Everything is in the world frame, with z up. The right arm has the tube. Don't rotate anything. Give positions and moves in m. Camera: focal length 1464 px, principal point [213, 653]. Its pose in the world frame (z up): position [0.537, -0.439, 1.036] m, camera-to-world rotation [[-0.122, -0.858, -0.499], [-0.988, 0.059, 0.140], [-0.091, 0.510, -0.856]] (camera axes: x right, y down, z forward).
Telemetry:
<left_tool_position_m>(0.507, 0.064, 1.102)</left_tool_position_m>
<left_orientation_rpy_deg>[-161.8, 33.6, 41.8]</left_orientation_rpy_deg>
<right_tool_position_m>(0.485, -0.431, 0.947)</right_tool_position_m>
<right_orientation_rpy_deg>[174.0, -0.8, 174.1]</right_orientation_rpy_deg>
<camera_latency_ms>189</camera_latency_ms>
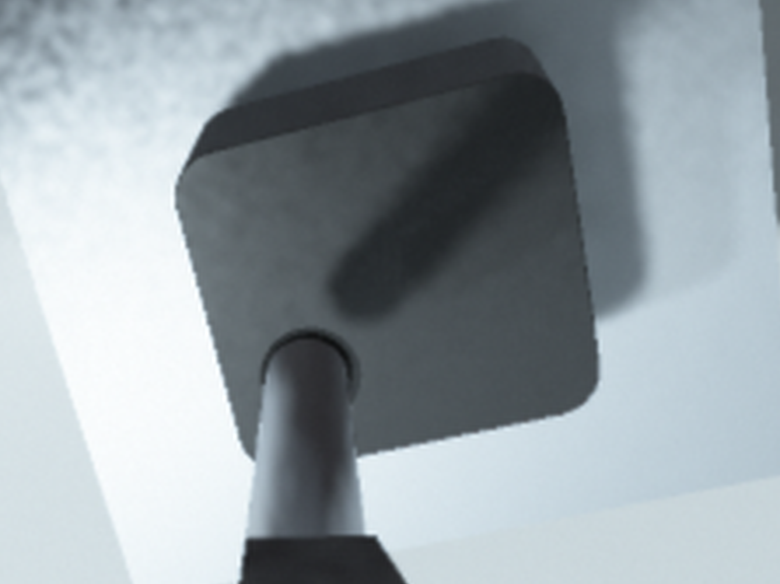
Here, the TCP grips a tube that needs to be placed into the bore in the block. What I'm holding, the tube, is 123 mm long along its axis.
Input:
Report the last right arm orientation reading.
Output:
[174.0, -0.8, 174.1]
